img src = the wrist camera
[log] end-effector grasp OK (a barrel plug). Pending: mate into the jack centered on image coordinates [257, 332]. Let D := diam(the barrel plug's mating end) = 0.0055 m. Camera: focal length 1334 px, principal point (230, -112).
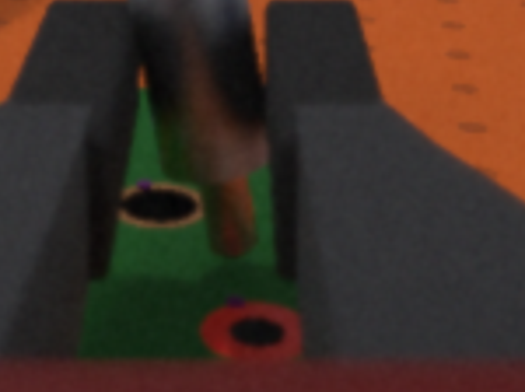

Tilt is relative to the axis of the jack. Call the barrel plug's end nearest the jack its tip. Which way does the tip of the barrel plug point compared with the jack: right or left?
Right
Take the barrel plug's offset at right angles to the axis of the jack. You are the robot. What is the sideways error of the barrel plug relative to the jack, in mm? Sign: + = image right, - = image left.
-3 mm
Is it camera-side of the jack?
No.
